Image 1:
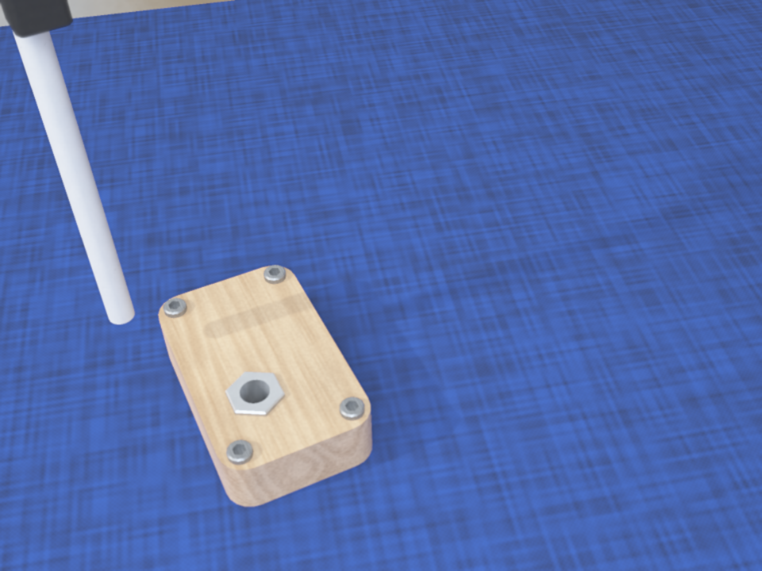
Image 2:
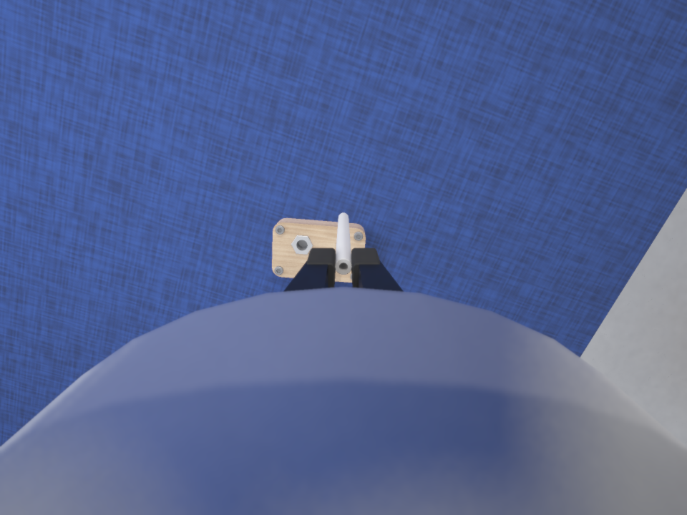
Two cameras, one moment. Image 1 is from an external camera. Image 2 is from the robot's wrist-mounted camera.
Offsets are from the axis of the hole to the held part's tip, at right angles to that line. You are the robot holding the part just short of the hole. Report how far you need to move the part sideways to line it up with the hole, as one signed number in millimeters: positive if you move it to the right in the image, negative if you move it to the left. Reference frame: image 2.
-30.7 mm
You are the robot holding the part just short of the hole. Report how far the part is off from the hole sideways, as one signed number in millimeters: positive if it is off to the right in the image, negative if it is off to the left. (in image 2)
+30.7 mm
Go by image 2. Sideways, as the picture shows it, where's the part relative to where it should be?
Too far right
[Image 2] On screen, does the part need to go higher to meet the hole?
No
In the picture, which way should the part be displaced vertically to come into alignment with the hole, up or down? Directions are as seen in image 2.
Down
